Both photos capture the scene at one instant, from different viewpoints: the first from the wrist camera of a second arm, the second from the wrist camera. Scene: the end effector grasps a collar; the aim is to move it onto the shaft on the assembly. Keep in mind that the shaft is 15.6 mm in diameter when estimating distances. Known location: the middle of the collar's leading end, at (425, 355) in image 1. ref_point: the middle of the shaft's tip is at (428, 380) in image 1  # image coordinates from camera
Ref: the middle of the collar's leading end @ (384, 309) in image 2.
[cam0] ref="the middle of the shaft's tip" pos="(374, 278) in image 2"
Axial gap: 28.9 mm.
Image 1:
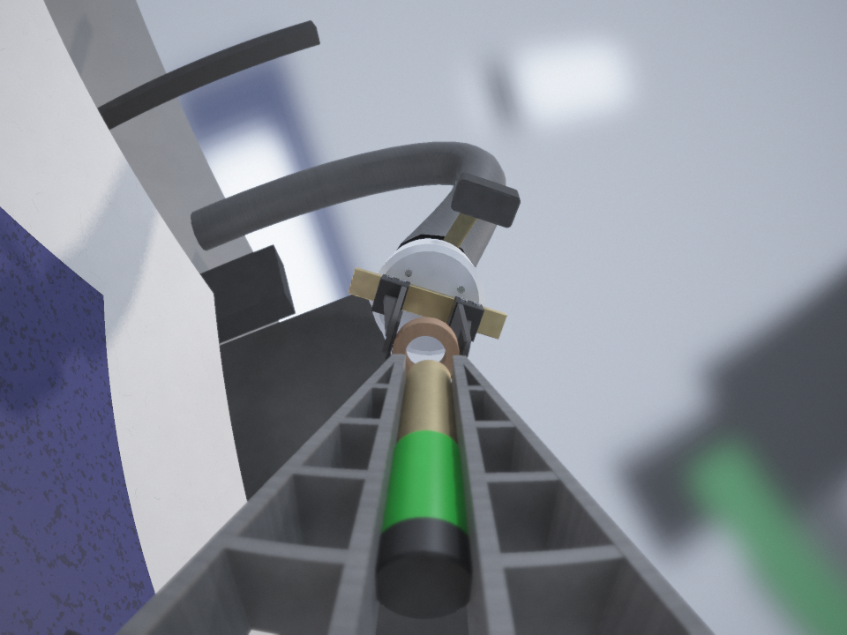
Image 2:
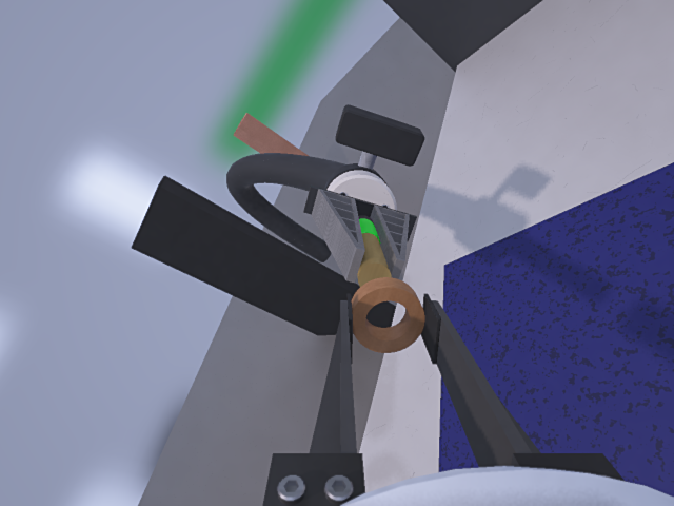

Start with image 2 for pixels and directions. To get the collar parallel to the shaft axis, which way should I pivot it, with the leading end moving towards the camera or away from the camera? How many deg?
0.0°

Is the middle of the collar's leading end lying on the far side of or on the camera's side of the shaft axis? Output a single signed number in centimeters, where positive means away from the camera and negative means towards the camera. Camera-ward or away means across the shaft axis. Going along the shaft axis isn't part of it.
0.1

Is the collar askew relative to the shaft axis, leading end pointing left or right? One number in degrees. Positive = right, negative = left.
0.0
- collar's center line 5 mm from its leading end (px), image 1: (425, 351)
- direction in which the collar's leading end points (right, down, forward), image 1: [-0.02, 0.23, -0.97]
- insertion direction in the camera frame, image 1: [-0.02, 0.23, -0.97]
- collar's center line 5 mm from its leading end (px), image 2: (386, 315)
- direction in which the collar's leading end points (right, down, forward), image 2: [0.00, -0.32, 0.95]
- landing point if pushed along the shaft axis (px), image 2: (377, 280)
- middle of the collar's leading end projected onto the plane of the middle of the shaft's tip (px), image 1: (424, 382)

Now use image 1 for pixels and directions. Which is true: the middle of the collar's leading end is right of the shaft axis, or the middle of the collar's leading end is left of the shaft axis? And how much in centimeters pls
left, 0.1 cm

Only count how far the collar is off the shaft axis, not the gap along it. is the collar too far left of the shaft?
yes
